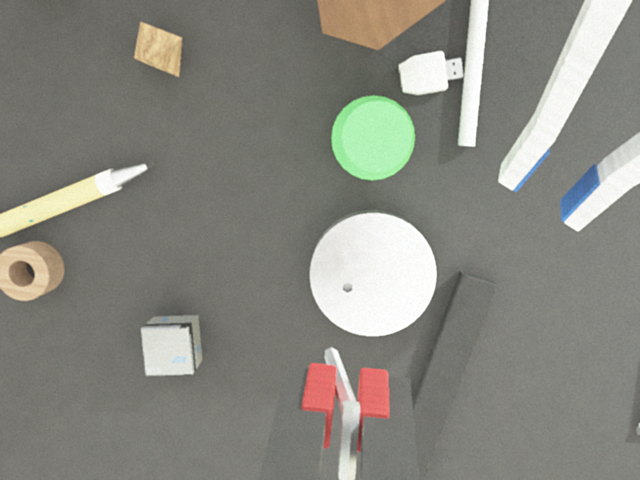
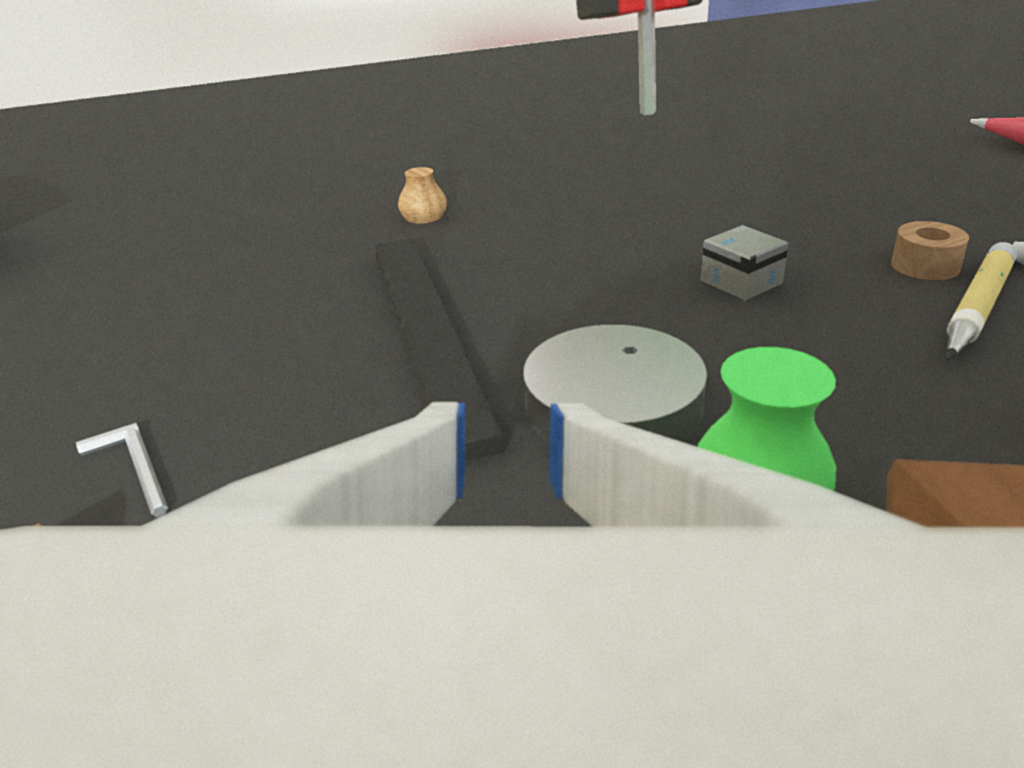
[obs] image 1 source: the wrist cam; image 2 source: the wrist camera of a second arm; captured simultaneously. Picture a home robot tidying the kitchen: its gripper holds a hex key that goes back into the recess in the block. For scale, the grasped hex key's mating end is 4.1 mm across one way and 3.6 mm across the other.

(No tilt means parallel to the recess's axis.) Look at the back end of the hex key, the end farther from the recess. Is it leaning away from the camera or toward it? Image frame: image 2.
Toward it
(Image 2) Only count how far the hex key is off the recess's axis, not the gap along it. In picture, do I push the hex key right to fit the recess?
No
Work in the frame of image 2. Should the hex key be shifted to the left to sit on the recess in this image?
Yes
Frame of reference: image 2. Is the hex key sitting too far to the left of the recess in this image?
No
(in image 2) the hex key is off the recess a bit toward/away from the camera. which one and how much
away, 5.0 mm
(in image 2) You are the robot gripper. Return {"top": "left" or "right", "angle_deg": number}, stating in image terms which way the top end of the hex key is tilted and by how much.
{"top": "left", "angle_deg": 3}
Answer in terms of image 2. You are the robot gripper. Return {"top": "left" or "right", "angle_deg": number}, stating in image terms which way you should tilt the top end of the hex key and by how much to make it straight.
{"top": "right", "angle_deg": 3}
